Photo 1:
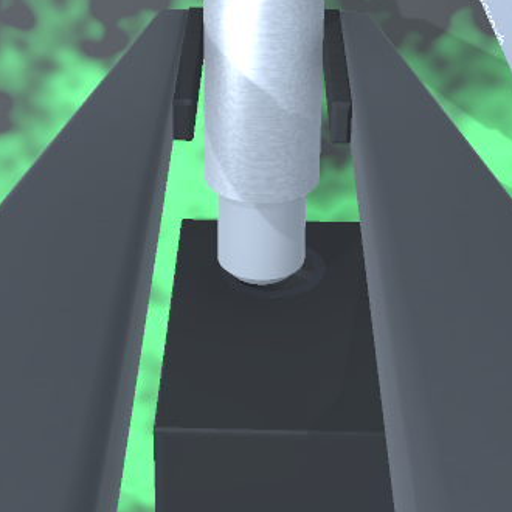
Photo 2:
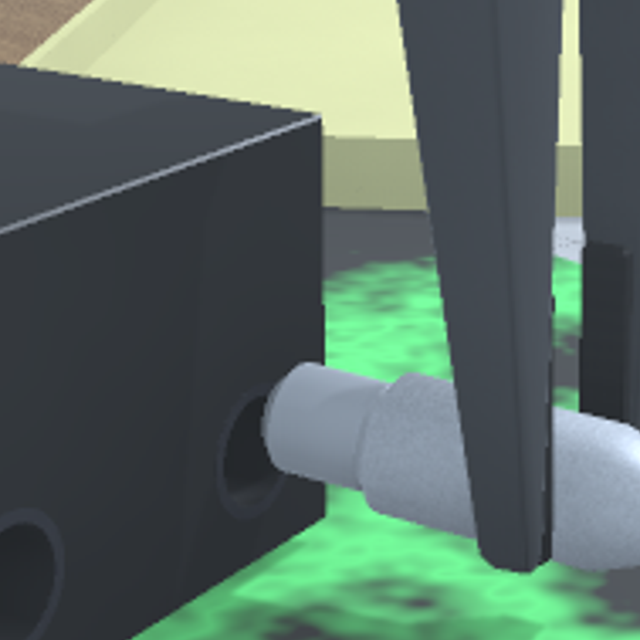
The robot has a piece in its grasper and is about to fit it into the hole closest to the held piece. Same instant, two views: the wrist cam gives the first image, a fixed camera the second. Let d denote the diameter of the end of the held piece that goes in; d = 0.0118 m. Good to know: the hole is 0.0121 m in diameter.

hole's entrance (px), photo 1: (272, 266)
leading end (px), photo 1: (261, 268)
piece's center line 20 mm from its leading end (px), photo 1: (262, 135)
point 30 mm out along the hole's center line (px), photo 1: (276, 73)
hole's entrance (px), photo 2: (256, 451)
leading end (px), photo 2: (284, 413)
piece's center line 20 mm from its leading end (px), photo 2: (449, 456)
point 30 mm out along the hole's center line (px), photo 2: (505, 505)
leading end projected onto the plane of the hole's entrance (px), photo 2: (264, 409)
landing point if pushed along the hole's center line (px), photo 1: (260, 283)
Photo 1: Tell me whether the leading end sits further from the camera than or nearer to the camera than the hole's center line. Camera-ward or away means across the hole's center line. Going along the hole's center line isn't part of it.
nearer
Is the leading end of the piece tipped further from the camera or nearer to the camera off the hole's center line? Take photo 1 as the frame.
nearer
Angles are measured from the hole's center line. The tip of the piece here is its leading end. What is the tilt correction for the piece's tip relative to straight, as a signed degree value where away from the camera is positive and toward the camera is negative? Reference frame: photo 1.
+2.7°
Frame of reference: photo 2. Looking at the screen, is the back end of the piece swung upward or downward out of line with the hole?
downward
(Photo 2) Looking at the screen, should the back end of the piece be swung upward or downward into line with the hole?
upward
